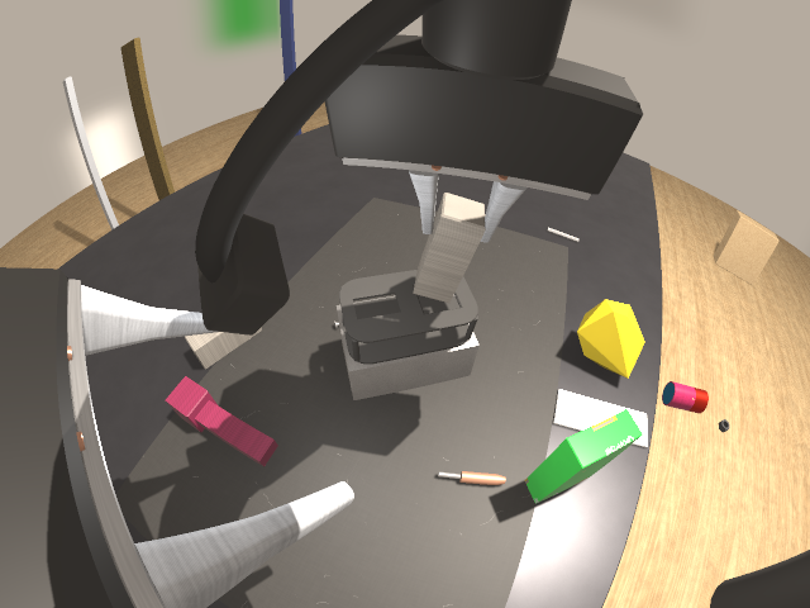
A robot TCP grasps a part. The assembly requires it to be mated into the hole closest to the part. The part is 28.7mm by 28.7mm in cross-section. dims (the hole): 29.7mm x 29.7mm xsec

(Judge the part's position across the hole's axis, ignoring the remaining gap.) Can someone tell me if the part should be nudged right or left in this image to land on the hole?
It should be nudged right.
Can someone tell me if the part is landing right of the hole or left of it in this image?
It's landing left of it.
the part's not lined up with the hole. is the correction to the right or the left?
to the right
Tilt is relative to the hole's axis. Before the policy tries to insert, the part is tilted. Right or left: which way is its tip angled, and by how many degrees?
Left, 9 degrees
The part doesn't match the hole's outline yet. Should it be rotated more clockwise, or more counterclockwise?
It should be rotated more counterclockwise.
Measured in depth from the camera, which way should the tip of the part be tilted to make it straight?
Away from the camera
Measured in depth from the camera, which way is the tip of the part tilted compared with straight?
Toward the camera
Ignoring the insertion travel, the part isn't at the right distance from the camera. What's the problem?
It's too far from the camera.
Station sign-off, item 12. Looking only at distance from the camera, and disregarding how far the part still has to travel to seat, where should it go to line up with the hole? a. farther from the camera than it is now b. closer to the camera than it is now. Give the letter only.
b
